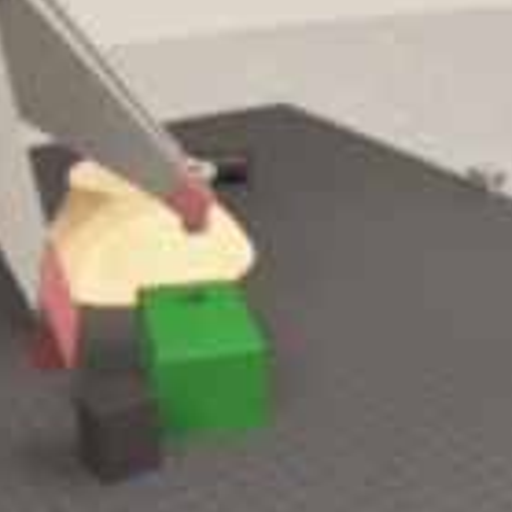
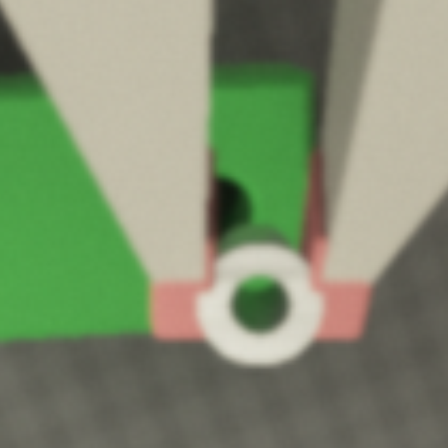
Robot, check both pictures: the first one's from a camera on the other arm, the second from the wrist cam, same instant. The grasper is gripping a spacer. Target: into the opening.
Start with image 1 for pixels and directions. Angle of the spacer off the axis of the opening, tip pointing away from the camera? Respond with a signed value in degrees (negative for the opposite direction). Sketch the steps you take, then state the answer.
If it were straight, the spacer would be seen about 69° from end-on
It's seen about 64° from end-on
Its tail end leans 69 - 64 = 5° toward the camera, so its tip points away from the camera
Answer: 5

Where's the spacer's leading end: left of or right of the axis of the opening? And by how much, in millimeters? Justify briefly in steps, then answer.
Tip at (195,228), opening at (191,295)
Gap along the axis ≈ 22.9 mm
Pushed straight in, it lands at (197,292)
Its miss has a component of 6.2 px right
Scale that way ≈ 2.97 px/mm
Offset = 6.2 / 2.97 = 2.1 mm
Answer: 2.1 mm right

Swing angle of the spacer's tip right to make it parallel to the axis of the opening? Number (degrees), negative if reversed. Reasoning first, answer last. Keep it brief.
Tip at (195,228)
20 mm back along its center line: (194,173)
If it were straight, that would be at (193,171)
The difference has a component of 1.6 px right
At about 3.12 px/mm, that's 1.6 / 3.12 = 0.5 mm
Its tail end leans asin(0.5 / 20) = 1° that way, so its tip points left
Answer: 1

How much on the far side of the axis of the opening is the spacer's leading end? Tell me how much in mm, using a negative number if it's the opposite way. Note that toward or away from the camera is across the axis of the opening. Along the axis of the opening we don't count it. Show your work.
Tip at (195,228), opening at (191,295)
Gap along the axis ≈ 22.9 mm
Pushed straight in, it lands at (197,292)
Its miss has a component of 3.3 px away from the camera
Scale that way ≈ 1.25 px/mm
Offset = 3.3 / 1.25 = 2.6 mm
Answer: 2.6
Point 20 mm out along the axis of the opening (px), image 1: (189,240)
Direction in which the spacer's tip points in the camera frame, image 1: [-0.04, 0.83, 0.56]
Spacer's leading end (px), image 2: (254,262)
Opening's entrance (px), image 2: (216,213)
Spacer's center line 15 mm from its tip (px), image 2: (258,291)
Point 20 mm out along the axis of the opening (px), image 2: (231,239)
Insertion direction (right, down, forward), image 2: [-0.07, -0.24, 0.97]
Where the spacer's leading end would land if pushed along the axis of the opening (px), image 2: (234,230)

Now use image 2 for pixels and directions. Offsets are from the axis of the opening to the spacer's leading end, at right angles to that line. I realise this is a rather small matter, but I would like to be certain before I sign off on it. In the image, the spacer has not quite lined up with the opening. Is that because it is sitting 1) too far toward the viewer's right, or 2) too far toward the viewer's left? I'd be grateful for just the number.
1
